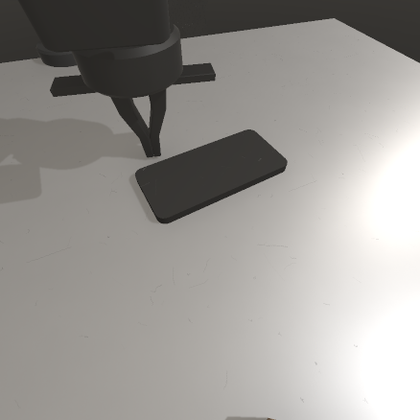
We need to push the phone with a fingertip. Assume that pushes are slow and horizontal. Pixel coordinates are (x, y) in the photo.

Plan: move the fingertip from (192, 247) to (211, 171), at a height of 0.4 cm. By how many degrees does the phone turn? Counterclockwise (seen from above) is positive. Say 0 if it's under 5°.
-19
